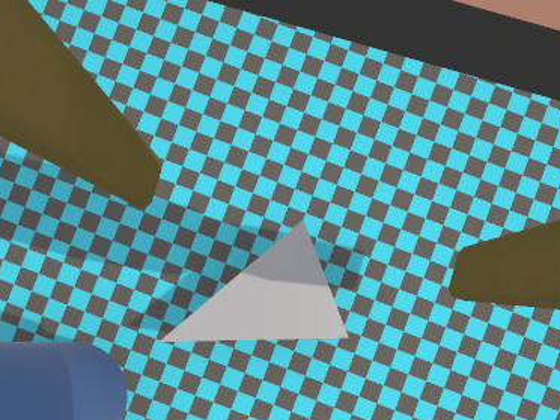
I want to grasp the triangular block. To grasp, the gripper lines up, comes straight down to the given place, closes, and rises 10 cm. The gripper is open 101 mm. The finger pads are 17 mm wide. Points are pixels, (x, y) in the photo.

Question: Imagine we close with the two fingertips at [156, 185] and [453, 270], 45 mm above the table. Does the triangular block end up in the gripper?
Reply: No
